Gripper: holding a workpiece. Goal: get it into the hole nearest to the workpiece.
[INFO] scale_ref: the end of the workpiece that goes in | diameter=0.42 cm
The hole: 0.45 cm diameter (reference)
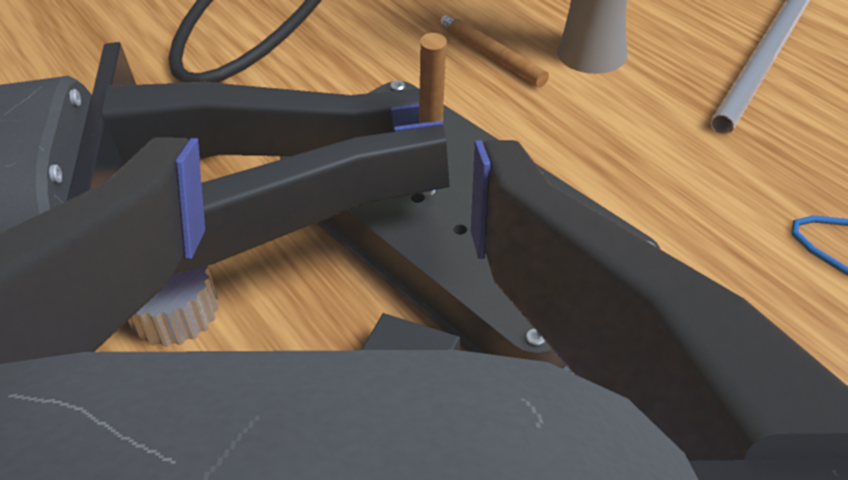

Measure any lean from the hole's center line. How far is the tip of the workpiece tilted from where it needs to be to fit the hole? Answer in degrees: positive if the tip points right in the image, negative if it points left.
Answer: -3°

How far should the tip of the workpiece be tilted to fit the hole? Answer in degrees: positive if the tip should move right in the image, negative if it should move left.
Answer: +3°

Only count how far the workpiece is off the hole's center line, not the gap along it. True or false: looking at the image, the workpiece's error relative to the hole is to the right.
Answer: True

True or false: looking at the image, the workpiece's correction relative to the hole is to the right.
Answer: False

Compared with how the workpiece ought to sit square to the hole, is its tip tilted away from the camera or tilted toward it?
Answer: Away from the camera
